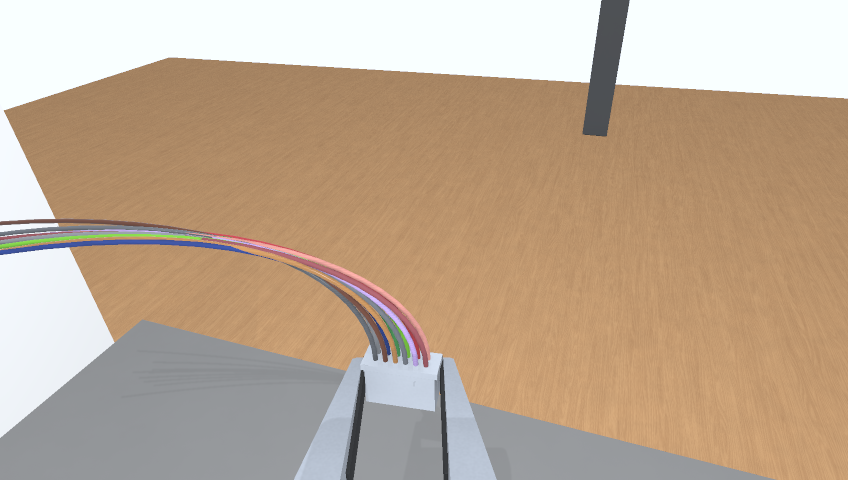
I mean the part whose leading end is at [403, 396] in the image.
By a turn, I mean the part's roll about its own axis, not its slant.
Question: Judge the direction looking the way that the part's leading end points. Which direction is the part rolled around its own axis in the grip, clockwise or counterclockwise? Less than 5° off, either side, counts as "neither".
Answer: Clockwise

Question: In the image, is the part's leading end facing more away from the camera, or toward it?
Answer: Away
